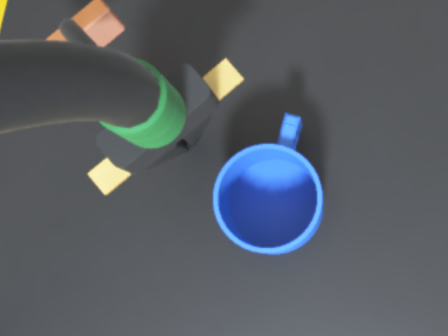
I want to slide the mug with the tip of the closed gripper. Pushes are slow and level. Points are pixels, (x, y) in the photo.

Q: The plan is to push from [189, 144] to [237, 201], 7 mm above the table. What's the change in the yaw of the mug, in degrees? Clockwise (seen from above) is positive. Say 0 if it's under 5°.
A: -9
